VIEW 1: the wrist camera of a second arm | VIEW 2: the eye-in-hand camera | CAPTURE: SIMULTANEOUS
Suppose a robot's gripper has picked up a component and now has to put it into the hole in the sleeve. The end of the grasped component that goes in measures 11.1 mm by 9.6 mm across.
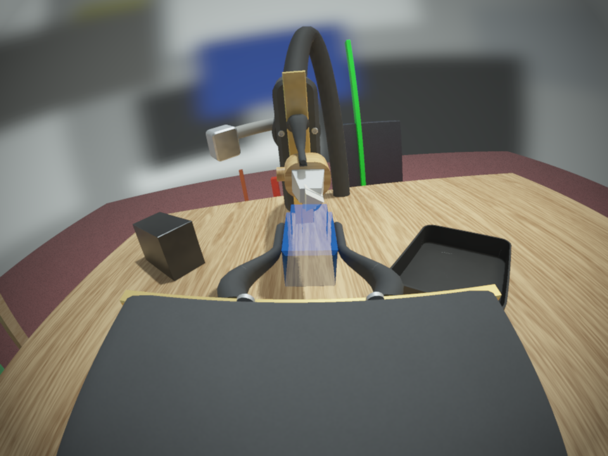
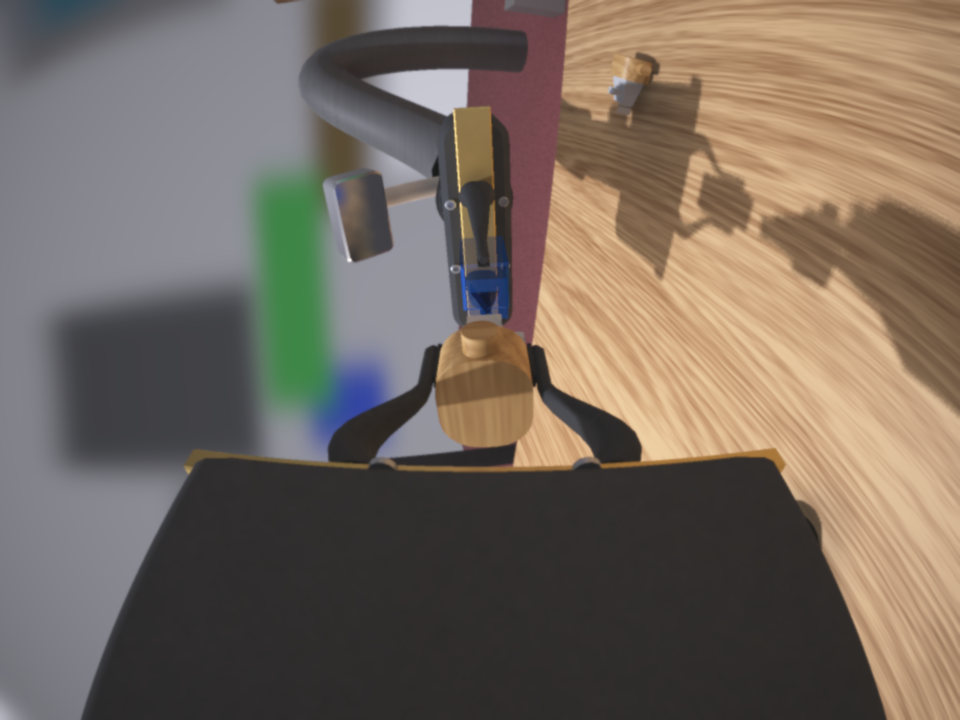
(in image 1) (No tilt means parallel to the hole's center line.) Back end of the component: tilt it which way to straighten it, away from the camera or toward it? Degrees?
Away from the camera, 3°
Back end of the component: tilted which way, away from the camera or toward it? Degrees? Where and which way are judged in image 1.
Toward the camera, 3°
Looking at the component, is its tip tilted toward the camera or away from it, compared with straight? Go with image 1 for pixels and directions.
away
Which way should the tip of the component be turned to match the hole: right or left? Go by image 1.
Left
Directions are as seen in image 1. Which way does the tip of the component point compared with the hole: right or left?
Right
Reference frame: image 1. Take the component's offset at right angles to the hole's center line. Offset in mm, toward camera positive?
1.5 mm
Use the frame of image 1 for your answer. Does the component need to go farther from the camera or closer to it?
Farther from the camera, by 1.5 mm.
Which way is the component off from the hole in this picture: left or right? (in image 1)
right
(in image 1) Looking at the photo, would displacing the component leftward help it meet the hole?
Yes
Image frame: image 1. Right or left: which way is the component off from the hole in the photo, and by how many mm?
Right, 1.6 mm
